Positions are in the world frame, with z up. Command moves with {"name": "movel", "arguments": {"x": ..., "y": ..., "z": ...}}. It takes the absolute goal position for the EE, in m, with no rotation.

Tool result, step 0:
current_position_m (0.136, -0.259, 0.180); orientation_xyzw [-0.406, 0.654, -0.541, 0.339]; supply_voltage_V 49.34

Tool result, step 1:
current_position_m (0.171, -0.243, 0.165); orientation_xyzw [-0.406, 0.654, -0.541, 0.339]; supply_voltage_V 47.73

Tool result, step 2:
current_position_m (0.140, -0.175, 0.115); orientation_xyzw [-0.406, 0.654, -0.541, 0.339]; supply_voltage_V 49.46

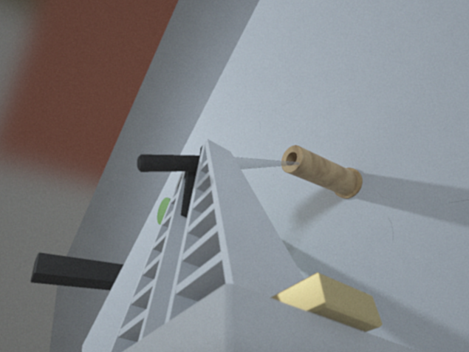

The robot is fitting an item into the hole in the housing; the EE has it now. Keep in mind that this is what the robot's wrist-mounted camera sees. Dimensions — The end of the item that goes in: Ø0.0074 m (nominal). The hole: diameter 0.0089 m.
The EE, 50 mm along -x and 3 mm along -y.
{"name": "movel", "arguments": {"x": 0.090, "y": -0.178, "z": 0.115}}
